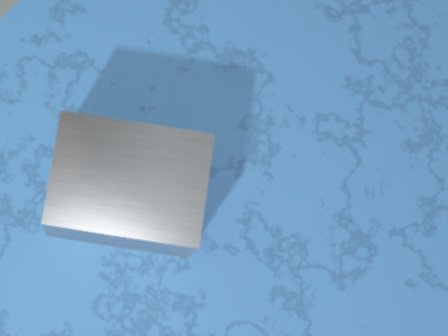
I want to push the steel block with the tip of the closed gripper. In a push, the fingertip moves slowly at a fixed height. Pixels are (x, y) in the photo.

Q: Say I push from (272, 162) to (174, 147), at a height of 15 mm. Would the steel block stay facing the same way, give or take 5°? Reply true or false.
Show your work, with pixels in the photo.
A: In the photo, it goes mostly left.
The center of mass is at (126, 187).
The push's line passes above the center of mass.
Pushing left, above the center of mass, turns it counterclockwise.
Answer: false
